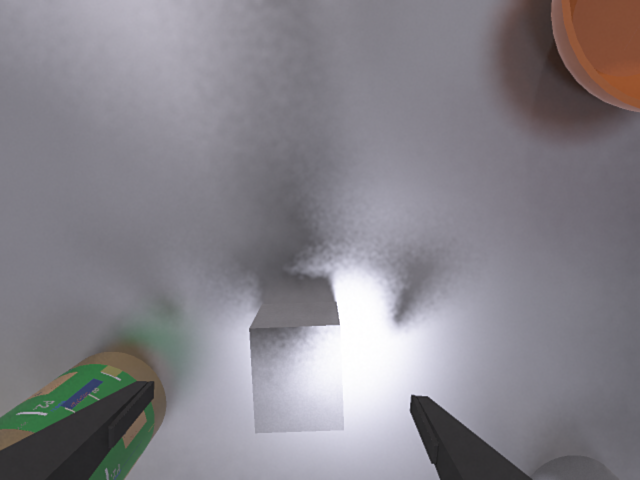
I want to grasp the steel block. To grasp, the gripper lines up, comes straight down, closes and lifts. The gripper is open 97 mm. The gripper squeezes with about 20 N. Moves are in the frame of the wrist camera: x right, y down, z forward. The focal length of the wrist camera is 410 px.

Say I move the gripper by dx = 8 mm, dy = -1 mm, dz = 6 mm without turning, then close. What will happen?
The fingers miss it, and close on air.

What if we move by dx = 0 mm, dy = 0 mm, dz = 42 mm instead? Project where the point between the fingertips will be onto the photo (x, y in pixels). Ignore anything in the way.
(290, 362)

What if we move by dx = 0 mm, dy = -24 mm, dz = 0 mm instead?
(282, 332)

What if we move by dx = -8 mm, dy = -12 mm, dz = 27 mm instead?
(270, 344)

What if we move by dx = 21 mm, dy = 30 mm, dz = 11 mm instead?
(336, 457)

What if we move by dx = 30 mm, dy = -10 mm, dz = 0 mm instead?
(361, 369)

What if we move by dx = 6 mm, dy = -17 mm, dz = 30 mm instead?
(300, 333)

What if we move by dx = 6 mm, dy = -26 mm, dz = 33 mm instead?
(301, 312)
